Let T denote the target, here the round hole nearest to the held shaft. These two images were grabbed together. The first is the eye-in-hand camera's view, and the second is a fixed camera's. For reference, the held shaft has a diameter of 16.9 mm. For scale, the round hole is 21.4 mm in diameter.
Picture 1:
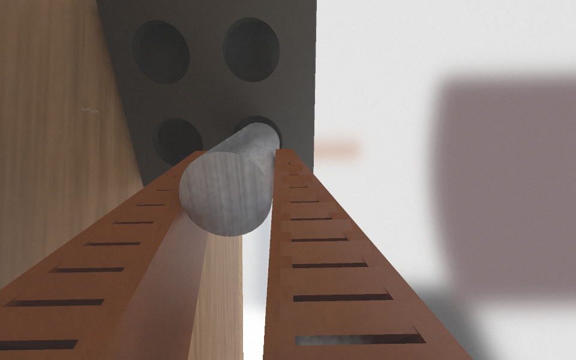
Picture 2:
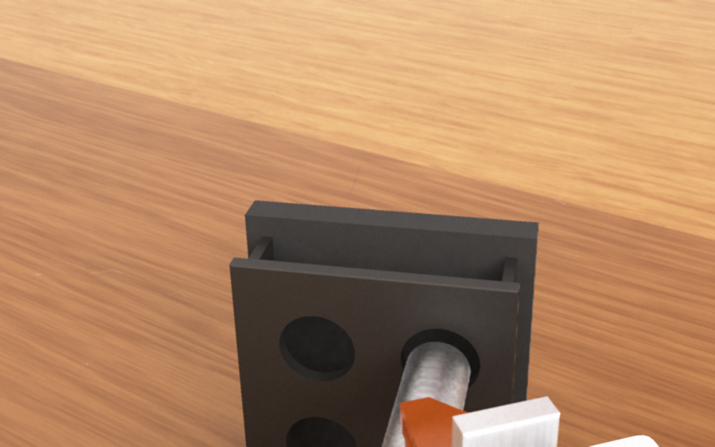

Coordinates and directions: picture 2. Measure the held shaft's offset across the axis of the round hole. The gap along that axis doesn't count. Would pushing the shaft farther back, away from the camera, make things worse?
No
